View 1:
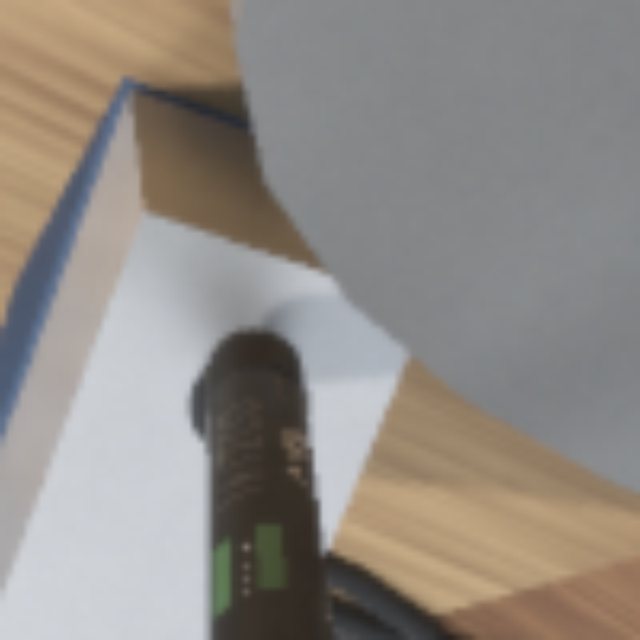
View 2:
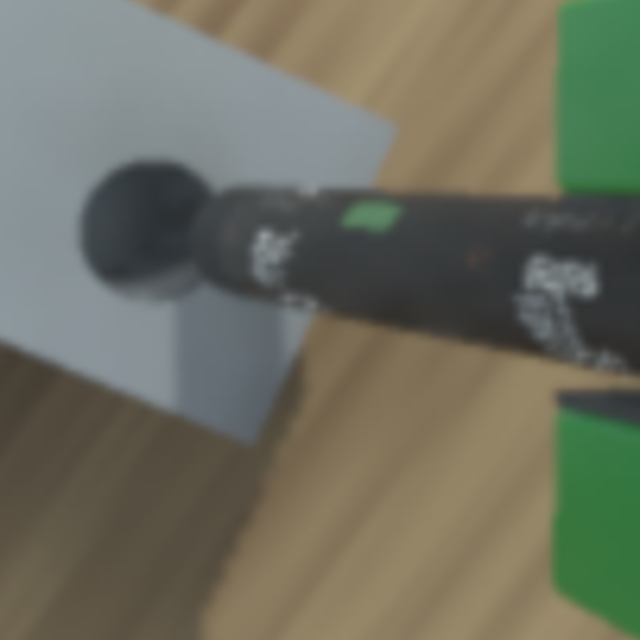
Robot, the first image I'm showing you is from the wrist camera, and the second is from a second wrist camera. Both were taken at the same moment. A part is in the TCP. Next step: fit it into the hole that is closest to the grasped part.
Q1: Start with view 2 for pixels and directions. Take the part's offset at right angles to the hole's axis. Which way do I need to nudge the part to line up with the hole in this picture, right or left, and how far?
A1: Left, 6.5 mm
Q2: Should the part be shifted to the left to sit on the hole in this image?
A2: Yes
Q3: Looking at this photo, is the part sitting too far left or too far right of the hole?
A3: It's sitting too far right.
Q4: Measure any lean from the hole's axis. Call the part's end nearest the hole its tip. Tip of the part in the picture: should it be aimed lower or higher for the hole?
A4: higher
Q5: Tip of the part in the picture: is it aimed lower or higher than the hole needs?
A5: lower
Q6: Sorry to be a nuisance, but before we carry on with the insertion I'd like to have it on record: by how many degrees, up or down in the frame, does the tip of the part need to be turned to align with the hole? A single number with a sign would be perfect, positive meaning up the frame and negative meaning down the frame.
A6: +3.0°
